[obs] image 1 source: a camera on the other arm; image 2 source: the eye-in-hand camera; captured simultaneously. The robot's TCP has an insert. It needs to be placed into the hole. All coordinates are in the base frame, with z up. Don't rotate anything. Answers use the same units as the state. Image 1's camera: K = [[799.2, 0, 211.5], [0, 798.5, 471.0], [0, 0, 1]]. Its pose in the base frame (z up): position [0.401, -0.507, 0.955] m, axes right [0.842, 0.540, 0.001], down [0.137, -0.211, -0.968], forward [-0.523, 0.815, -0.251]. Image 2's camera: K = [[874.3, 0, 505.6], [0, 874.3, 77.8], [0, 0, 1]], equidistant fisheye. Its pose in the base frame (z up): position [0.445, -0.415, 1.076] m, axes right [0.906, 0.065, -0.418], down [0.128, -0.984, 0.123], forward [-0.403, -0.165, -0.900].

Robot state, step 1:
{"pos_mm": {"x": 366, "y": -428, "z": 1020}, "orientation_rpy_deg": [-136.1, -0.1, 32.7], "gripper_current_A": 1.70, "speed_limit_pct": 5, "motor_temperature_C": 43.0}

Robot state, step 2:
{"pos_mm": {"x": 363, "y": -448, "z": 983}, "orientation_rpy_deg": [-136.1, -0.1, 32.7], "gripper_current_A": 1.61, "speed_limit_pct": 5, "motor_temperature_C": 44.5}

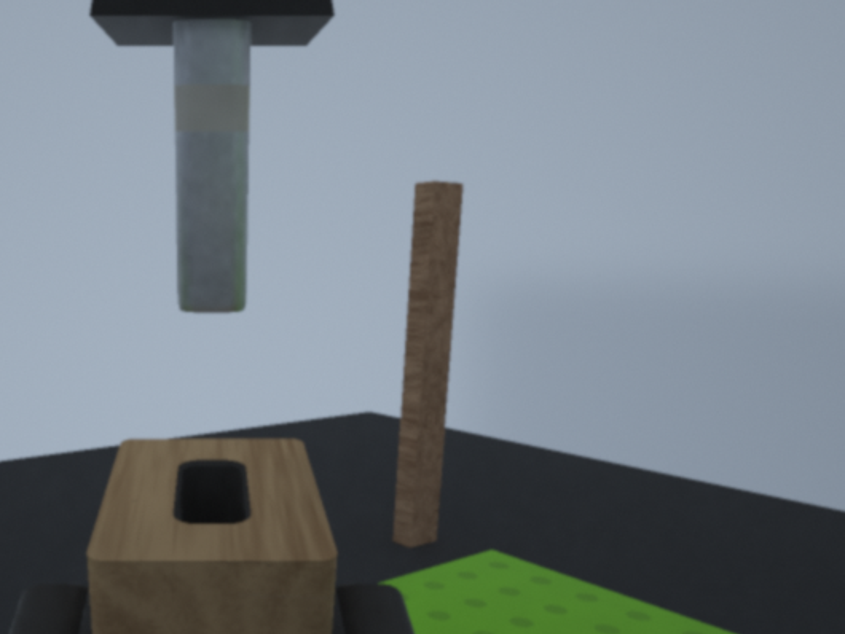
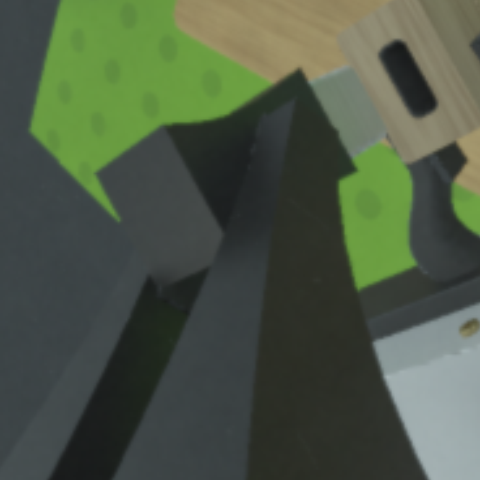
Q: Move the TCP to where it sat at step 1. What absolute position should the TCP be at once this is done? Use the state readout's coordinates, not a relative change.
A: {"x": 366, "y": -428, "z": 1020}

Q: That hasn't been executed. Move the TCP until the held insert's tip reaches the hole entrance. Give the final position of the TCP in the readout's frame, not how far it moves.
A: {"x": 362, "y": -446, "z": 965}

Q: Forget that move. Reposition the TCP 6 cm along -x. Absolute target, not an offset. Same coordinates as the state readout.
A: {"x": 303, "y": -448, "z": 983}
